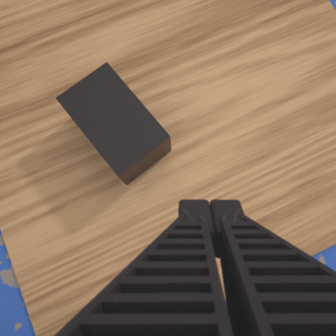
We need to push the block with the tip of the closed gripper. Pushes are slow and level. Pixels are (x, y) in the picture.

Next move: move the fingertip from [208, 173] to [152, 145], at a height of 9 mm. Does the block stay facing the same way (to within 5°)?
Yes
